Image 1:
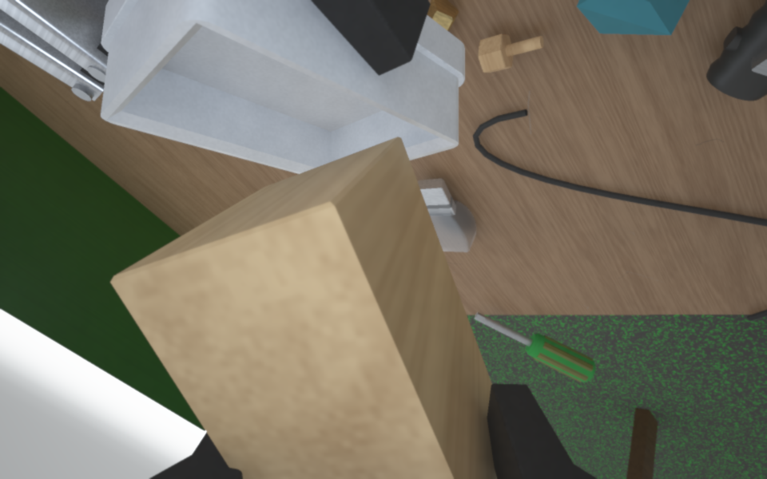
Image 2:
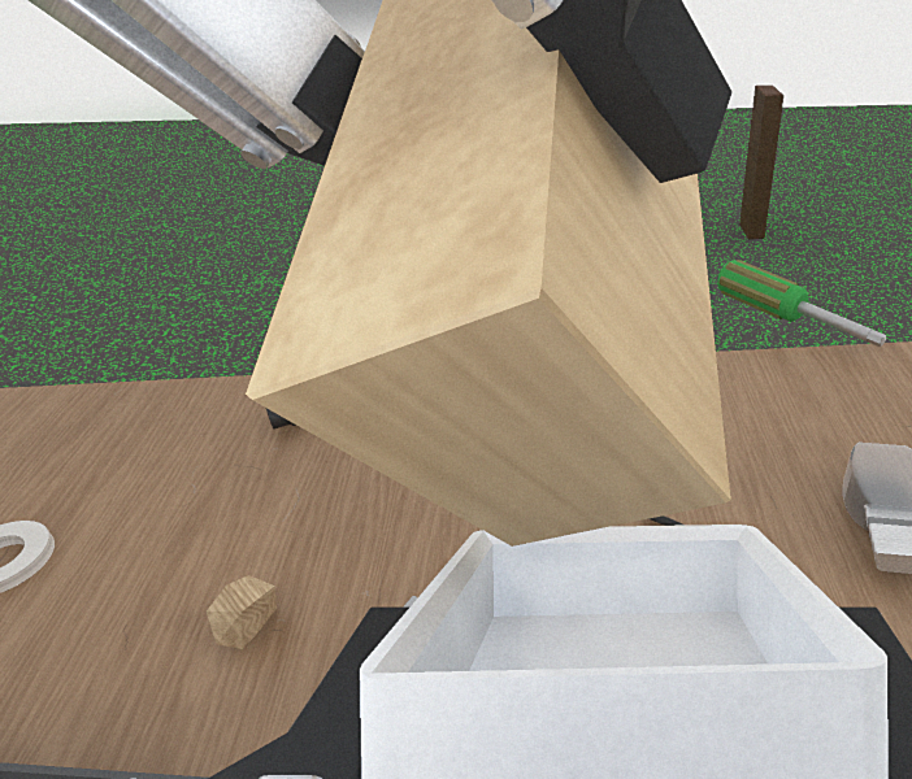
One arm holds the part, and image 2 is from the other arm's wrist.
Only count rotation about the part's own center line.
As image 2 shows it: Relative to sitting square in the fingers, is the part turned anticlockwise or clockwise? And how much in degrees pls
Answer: 11° clockwise
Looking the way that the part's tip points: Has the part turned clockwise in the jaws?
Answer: no
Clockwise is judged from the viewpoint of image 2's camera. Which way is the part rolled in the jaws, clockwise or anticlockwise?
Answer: clockwise
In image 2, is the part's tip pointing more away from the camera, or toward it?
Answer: toward
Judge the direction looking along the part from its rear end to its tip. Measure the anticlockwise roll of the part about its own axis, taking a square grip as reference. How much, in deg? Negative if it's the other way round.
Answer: 11
